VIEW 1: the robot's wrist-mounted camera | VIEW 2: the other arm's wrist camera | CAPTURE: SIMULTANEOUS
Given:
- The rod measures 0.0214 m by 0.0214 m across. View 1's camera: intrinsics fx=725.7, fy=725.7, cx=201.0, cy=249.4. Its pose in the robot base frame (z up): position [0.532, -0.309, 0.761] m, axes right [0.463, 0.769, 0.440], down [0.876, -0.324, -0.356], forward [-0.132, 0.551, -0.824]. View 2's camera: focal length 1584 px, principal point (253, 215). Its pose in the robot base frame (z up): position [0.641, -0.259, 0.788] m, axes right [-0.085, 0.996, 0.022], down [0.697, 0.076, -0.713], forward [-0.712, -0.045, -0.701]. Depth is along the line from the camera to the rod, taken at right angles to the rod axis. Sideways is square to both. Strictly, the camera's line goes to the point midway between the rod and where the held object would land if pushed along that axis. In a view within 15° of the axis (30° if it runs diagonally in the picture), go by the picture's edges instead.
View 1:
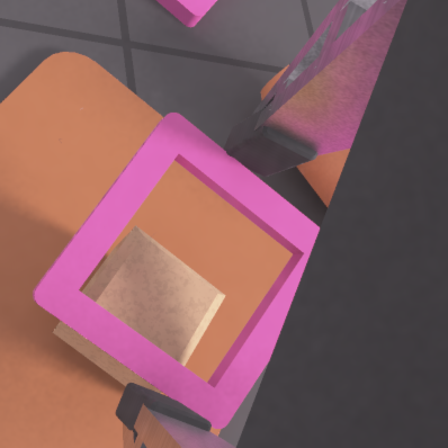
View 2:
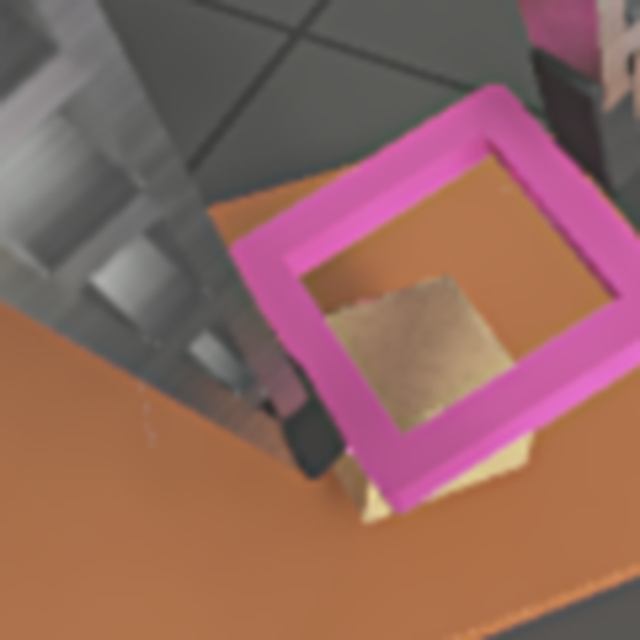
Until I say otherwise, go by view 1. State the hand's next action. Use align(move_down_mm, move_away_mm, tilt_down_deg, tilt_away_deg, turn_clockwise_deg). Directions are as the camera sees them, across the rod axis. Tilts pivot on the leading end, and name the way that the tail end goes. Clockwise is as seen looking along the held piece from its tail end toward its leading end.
align(0.7, -3.9, -9, 20, 2)
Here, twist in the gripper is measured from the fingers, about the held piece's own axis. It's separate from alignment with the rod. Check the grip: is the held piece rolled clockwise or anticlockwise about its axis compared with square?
clockwise
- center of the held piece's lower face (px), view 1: (188, 271)
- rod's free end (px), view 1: (157, 300)
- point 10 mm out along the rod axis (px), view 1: (181, 282)
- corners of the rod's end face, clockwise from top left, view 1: (143, 235), (217, 293), (172, 369), (91, 307)
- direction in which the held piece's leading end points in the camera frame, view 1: [-0.28, 0.04, 0.96]
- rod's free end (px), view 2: (414, 349)
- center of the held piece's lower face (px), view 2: (453, 297)
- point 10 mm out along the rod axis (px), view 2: (423, 290)
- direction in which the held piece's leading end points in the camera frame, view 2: [0.29, 0.53, 0.80]
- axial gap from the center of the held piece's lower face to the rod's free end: 7.8 mm
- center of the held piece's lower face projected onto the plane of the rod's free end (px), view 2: (446, 342)
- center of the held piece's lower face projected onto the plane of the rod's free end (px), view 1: (170, 285)
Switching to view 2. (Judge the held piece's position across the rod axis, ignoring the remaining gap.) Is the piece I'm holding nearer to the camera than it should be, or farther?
It's farther than it should be.
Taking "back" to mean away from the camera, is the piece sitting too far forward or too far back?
too far back
